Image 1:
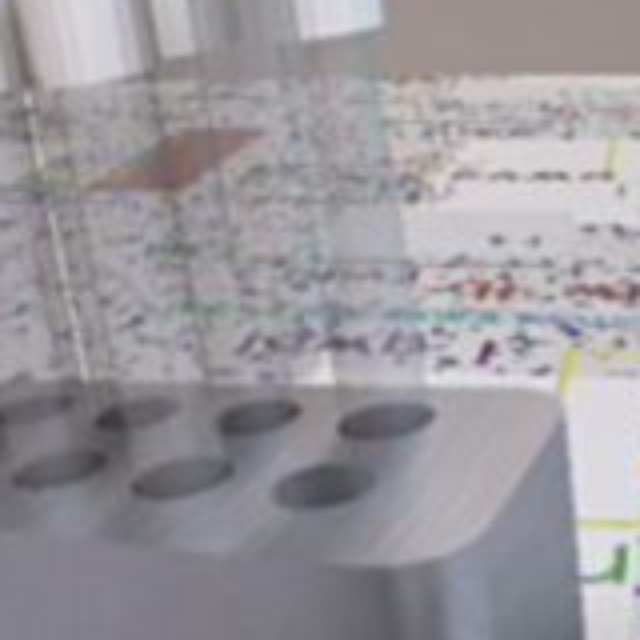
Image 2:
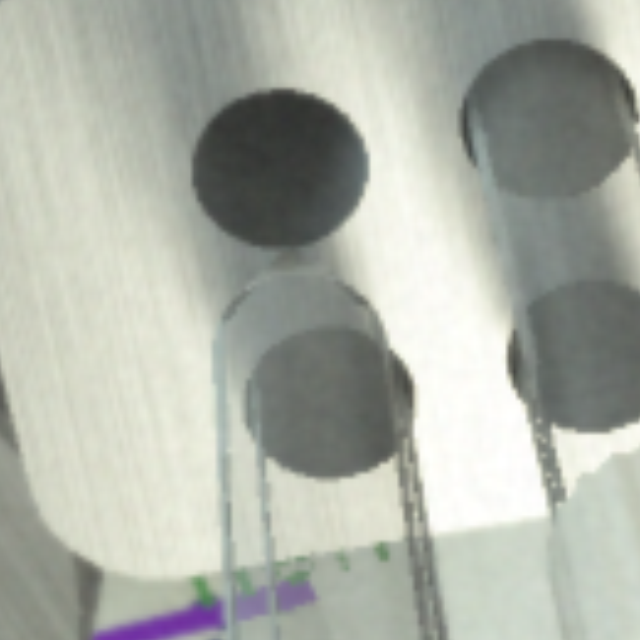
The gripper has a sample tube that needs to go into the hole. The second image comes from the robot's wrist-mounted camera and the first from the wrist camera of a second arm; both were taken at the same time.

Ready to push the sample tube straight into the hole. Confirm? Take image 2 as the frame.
Yes. It's lined up and straight, so push it straight in.

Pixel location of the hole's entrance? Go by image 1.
(322, 485)

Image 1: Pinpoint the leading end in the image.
(303, 377)

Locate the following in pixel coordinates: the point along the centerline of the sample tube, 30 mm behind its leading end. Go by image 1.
(252, 69)

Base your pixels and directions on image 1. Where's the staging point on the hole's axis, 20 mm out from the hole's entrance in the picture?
(289, 295)

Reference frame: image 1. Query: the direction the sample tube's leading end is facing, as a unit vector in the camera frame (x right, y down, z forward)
[0.16, 0.96, 0.22]

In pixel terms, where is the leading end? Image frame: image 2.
(291, 268)

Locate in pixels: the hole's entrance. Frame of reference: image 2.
(280, 169)

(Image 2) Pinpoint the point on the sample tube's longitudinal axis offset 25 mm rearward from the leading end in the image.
(318, 531)

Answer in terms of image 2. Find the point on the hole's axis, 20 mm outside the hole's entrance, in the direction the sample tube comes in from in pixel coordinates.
(300, 348)

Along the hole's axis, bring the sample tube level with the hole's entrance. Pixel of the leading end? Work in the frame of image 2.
(280, 168)

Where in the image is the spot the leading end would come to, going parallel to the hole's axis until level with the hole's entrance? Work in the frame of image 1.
(322, 486)

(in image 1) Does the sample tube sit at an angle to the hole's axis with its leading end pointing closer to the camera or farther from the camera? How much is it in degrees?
0°
